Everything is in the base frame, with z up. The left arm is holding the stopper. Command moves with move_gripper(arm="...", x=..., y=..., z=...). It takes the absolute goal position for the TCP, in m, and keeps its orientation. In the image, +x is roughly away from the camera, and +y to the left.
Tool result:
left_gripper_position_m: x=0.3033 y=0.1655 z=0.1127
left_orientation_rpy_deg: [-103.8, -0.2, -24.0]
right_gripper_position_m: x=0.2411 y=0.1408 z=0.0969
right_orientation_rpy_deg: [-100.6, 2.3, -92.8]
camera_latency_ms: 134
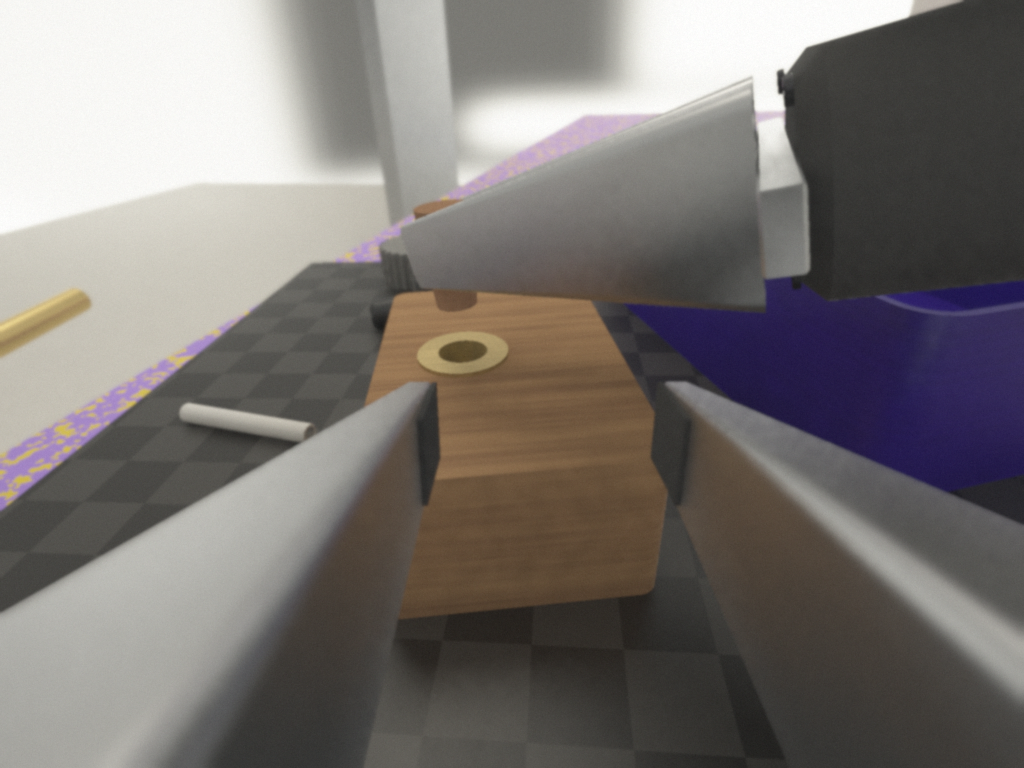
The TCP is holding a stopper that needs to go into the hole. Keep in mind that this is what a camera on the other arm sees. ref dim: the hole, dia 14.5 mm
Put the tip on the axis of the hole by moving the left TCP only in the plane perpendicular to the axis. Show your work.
Now at x=0.3033 y=0.1655 z=0.1127
Move by x=-0.0009 y=-0.0003 z=0.0000
x: 0.3033 - 0.0009 = 0.3024
y: 0.1655 - 0.0003 = 0.1652
z: 0.1127 + 0.0000 = 0.1127
Answer: move_gripper(arm="left", x=0.3024, y=0.1652, z=0.1127)
